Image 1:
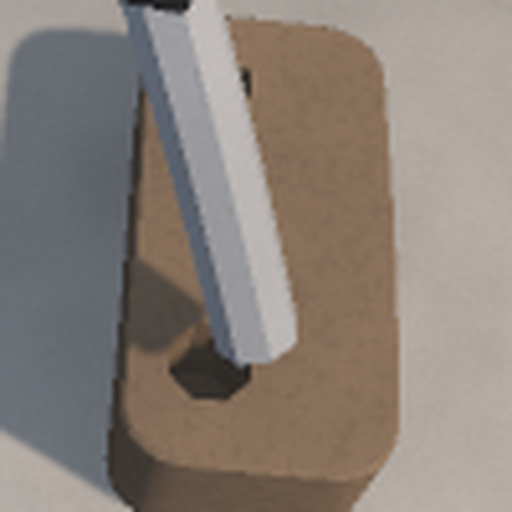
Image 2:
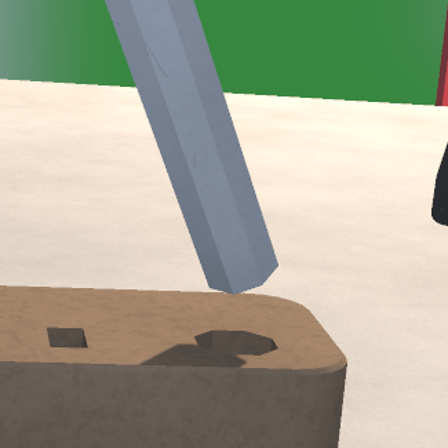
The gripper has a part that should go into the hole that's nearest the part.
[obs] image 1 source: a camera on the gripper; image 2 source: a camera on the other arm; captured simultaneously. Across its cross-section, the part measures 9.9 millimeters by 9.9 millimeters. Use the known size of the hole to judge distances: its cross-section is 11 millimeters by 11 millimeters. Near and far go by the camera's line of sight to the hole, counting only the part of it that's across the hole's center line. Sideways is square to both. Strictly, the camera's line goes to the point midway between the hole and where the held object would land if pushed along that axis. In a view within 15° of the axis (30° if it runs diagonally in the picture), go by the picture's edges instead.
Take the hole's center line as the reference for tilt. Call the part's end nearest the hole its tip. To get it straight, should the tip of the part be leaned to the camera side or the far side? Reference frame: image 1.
Lean it 18° to the far side.
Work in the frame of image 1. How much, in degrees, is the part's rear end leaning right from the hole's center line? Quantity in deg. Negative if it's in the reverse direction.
-26
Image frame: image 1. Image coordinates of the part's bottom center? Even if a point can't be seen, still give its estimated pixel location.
[258, 339]
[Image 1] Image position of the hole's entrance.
[210, 361]
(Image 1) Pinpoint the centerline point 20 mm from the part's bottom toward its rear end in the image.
[226, 206]
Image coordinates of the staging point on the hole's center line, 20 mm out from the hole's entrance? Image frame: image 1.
[236, 286]
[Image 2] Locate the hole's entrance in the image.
[235, 342]
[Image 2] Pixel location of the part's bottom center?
[241, 269]
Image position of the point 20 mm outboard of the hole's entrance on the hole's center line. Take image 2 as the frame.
[248, 199]
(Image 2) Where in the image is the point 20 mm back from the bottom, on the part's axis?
[202, 155]
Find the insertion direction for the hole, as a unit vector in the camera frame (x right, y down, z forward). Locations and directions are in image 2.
[-0.05, 0.96, 0.29]
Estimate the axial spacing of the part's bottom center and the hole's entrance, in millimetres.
9.1
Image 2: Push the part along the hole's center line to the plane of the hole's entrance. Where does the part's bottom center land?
[236, 332]
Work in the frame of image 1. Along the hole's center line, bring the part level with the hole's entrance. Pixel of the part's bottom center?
[245, 371]
